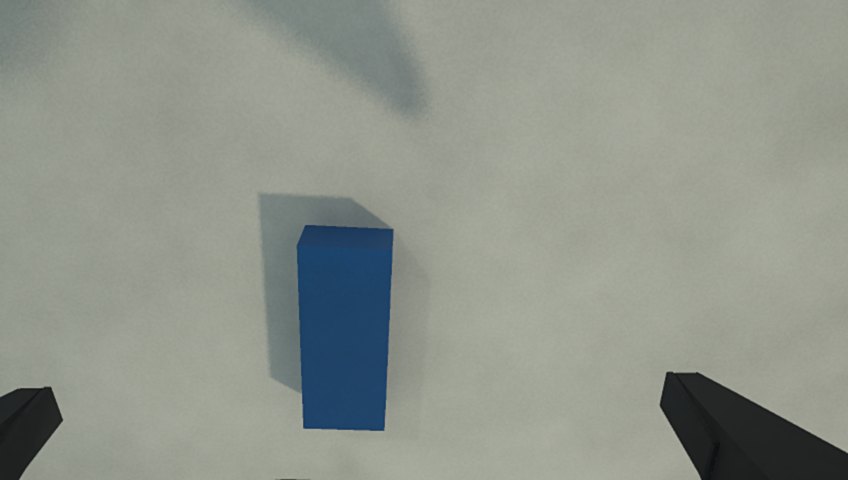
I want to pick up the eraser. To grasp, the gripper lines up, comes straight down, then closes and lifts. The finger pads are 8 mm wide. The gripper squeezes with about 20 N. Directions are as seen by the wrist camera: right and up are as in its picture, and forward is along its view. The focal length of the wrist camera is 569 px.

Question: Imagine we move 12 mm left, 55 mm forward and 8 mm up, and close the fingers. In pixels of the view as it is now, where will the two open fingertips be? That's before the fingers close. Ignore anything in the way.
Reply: (142, 319) and (537, 310)

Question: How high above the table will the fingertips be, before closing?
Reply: 3 mm

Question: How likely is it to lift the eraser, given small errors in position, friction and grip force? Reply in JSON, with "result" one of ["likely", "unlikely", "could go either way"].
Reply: {"result": "likely"}
